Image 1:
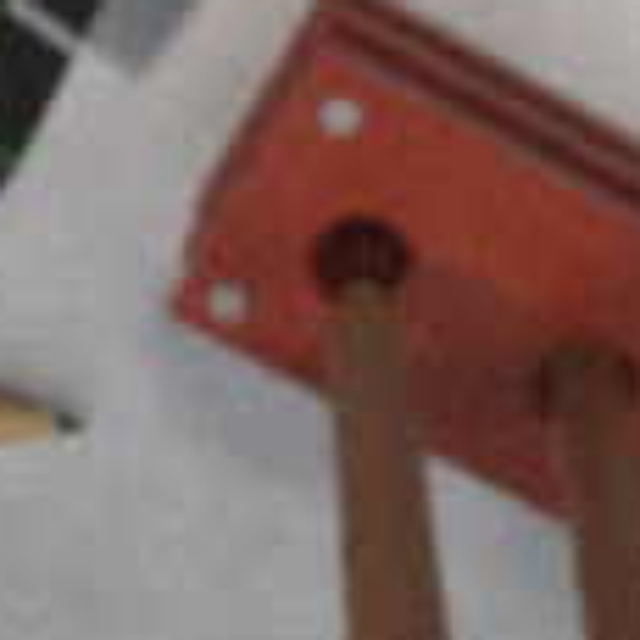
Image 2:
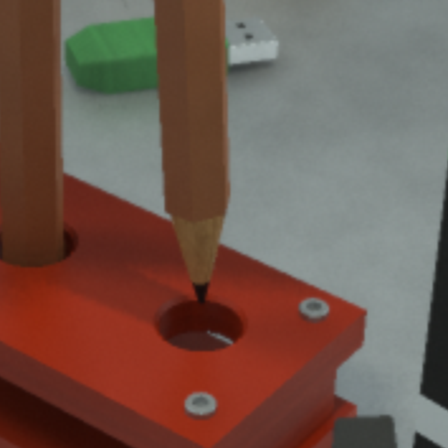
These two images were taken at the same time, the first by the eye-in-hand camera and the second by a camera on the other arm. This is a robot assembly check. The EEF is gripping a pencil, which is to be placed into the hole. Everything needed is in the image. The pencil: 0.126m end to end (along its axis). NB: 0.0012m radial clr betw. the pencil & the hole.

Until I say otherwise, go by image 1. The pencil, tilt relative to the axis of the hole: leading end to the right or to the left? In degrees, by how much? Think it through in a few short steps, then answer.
Leading end at [359, 276]
50 mm back along its center line: [381, 485]
If it were straight, that would be at [347, 484]
The difference has a component of 34.0 px to the right
At about 10.73 px/mm, that's 34.0 / 10.73 = 3.2 mm
Its tail end leans asin(3.2 / 50) = 4° that way, so its leading end points to the left
Answer: 4 degrees left
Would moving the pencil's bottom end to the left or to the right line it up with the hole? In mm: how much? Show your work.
Leading end at [359, 276], hole at [360, 265]
Gap along the axis ≈ 3.5 mm
Pushed straight in, it lands at [360, 265]
Its miss has a component of 0.2 px to the left
Scale that way ≈ 8.6 px/mm
Offset = 0.2 / 8.6 = 0.0 mm
Answer: 0.0 mm
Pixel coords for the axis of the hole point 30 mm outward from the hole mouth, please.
[354, 376]
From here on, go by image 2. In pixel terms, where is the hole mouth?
[200, 321]
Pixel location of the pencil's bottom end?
[201, 301]
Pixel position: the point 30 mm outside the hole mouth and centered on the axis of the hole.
[207, 137]
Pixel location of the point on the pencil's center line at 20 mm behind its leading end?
[196, 178]
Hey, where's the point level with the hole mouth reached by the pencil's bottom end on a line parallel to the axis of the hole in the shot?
[200, 322]
